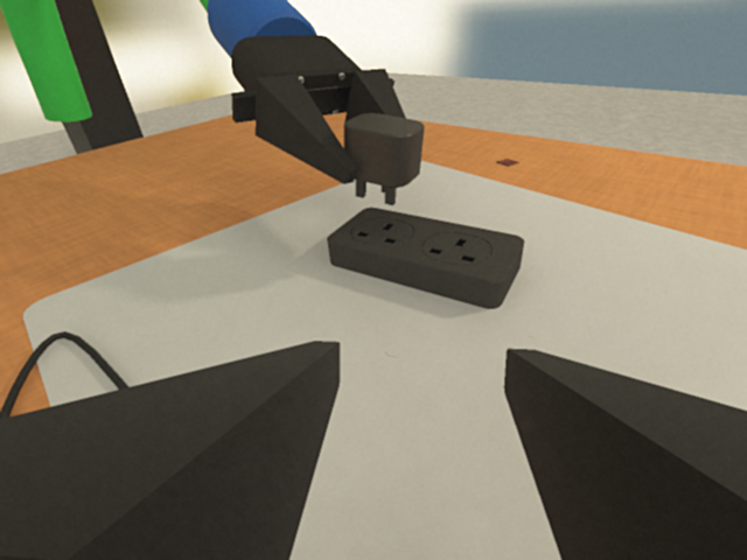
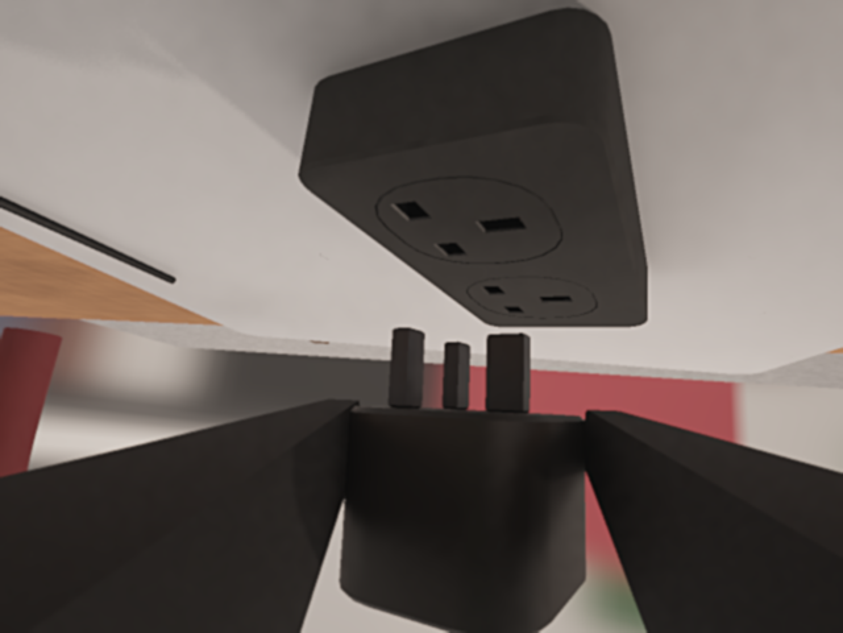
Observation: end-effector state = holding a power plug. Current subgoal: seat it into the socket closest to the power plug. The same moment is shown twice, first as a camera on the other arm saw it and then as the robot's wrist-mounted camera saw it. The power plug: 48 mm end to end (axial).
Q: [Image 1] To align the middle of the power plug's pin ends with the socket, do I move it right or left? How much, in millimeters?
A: 0.6 mm left
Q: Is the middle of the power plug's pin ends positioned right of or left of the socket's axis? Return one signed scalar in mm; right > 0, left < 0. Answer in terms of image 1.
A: +0.6
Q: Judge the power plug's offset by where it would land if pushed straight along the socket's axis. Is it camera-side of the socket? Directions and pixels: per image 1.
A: No.
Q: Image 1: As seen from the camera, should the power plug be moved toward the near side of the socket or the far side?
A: near
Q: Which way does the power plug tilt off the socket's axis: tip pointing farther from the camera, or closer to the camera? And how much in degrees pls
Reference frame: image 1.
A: 1.6° farther
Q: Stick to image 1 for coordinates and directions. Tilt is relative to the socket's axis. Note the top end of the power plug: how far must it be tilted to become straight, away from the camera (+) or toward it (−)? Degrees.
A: 1.6°
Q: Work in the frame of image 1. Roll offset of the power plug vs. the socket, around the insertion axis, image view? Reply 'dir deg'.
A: ccw 3.6
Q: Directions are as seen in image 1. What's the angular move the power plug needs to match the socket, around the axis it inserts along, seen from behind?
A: 3.6 degrees clockwise
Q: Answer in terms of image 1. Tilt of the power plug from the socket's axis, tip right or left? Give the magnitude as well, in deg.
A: 5.5° left
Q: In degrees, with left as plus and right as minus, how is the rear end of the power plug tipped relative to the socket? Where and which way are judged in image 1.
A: -5.5°
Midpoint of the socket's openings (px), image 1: (382, 231)
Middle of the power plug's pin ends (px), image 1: (381, 195)
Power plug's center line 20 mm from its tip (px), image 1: (382, 167)
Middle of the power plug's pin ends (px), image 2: (474, 335)
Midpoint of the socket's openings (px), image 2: (469, 228)
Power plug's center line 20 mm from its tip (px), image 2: (472, 432)
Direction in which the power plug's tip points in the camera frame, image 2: [0.04, -0.98, 0.17]
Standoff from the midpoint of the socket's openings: 25.7 mm
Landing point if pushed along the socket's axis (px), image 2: (484, 223)
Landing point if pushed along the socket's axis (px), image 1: (383, 228)
